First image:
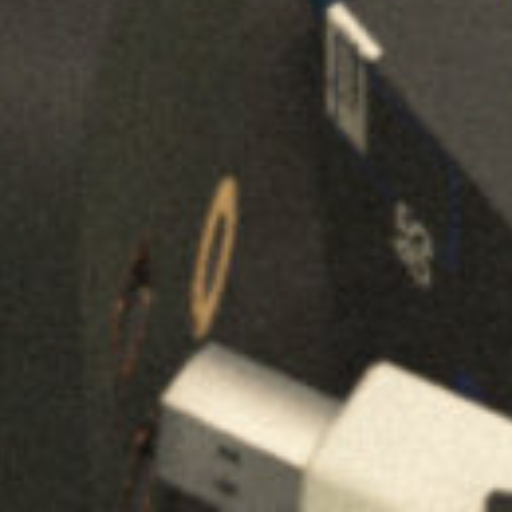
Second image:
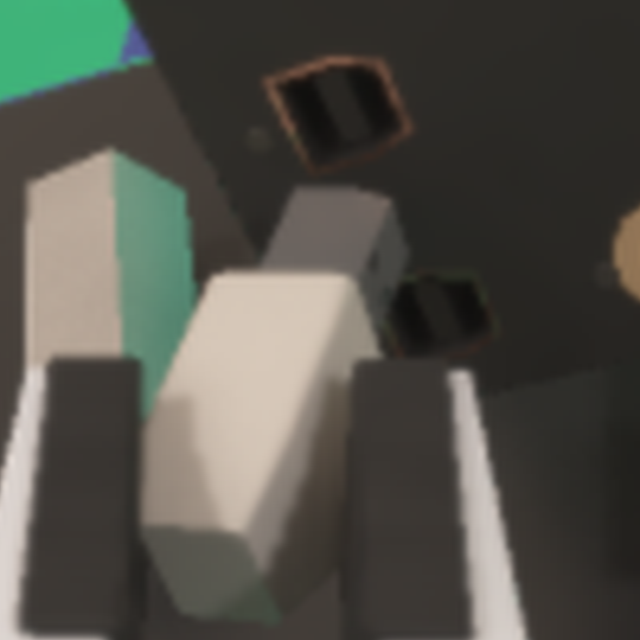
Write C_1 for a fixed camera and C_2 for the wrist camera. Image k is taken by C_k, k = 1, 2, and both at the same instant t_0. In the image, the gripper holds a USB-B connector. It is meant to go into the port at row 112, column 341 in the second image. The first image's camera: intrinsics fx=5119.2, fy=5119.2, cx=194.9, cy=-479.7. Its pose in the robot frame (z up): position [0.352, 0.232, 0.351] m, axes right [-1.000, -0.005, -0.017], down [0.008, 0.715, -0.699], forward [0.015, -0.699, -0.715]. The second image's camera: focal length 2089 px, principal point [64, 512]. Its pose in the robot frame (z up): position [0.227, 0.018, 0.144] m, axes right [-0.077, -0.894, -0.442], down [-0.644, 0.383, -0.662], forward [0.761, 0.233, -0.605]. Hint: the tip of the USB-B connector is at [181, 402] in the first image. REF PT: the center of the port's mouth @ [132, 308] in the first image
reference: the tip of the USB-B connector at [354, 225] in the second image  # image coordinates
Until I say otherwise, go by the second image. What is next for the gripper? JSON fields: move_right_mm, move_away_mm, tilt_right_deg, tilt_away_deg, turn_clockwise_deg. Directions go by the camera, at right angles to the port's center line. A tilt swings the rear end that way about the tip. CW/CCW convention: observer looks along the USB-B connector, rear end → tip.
{"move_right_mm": -1.8, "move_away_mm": -7.5, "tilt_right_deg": 12, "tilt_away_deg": -7, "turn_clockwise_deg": -7}
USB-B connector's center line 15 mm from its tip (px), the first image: [371, 492]
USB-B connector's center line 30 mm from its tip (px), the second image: [228, 529]
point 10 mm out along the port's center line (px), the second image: [332, 195]
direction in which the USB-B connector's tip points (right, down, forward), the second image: [0.36, -0.76, 0.54]
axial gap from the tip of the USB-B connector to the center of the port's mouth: 3.7 mm
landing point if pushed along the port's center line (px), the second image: [357, 195]
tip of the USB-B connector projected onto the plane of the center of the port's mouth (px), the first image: [129, 390]
